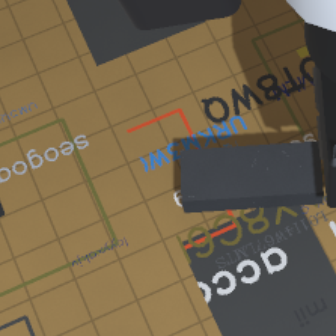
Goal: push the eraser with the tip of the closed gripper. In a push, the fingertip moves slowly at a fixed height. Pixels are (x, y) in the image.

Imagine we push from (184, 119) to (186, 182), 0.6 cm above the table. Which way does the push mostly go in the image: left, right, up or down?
down

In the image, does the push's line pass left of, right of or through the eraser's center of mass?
Left of it

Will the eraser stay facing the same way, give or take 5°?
No.
